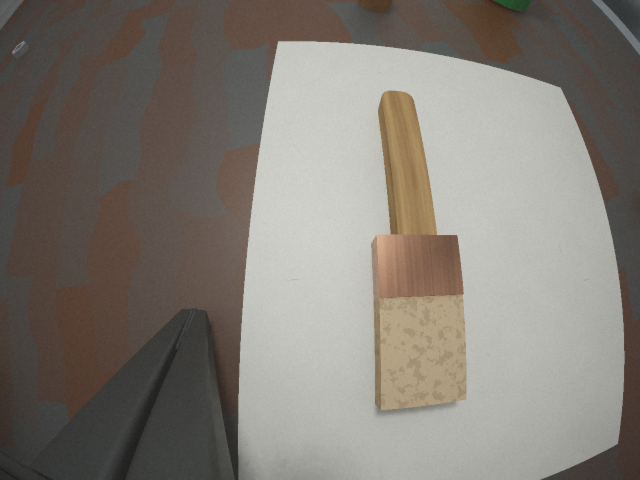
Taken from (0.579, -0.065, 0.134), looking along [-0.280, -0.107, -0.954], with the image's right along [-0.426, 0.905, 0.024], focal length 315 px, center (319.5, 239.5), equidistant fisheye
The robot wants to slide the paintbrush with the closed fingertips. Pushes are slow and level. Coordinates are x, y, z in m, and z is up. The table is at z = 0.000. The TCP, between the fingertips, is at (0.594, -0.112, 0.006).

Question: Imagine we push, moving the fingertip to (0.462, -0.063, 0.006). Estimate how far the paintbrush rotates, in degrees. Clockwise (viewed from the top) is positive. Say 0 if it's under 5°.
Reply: 17
